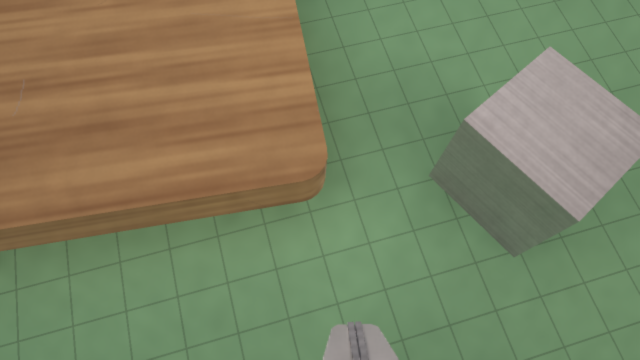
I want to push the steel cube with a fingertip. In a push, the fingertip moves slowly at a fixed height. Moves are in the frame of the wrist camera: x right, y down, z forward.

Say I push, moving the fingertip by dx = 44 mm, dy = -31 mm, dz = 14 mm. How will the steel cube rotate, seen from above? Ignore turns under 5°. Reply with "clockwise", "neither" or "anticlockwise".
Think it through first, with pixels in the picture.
The push goes from (353, 337) to (536, 185).
In the picture, it goes mostly right.
The center of mass is at (531, 157).
The push's line passes below the center of mass.
Pushing right, below the center of mass, turns it counterclockwise.
Answer: anticlockwise

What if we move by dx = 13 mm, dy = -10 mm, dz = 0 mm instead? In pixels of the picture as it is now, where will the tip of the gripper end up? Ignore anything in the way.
(418, 287)

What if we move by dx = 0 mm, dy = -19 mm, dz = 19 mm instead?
(347, 234)

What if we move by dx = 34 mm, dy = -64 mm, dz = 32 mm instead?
(470, 60)
